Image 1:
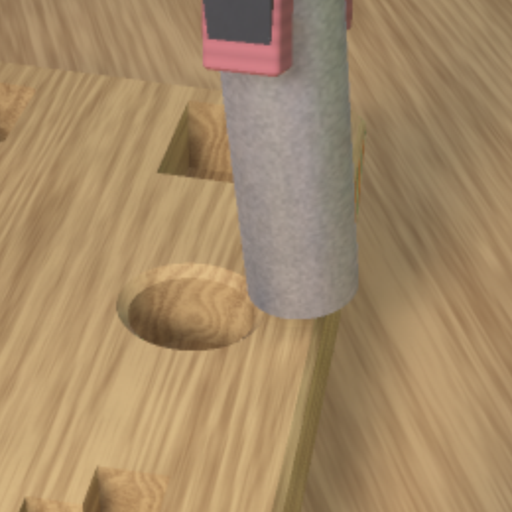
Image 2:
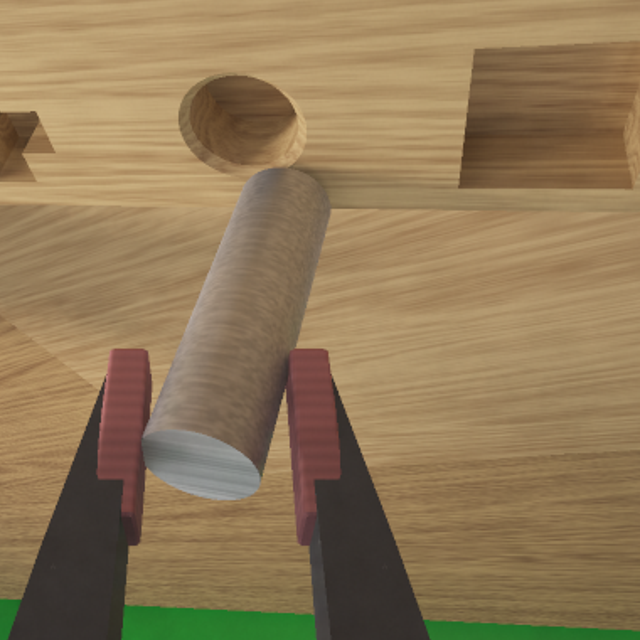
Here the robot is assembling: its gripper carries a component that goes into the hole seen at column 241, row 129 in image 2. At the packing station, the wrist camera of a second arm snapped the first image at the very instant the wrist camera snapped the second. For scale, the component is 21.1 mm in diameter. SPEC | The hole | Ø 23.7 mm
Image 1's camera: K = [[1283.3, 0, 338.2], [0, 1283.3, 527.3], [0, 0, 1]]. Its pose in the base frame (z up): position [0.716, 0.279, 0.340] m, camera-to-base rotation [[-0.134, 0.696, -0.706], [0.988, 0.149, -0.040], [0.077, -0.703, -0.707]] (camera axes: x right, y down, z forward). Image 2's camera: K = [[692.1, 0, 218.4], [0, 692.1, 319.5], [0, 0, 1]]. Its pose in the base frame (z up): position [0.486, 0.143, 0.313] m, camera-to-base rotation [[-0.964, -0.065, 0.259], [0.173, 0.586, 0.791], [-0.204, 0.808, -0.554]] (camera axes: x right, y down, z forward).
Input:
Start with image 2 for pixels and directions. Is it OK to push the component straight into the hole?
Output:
Not yet. Tilt the component's rear end 5° right and 6° away from the camera, pivoting on its leading end. Move the component 13.3 mm left and 16.5 mm toward the camera. Then push it straight in.
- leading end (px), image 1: [303, 285]
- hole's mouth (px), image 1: [191, 305]
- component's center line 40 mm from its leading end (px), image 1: [285, 86]
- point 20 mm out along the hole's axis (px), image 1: [191, 211]
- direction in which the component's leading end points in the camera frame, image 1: [0.05, 0.68, 0.73]
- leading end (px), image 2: [285, 205]
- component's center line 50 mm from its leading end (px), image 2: [228, 375]
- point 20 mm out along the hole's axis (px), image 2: [222, 196]
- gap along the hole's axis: 2.7 mm
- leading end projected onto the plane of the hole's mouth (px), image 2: [286, 197]
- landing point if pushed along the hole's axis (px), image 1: [302, 296]
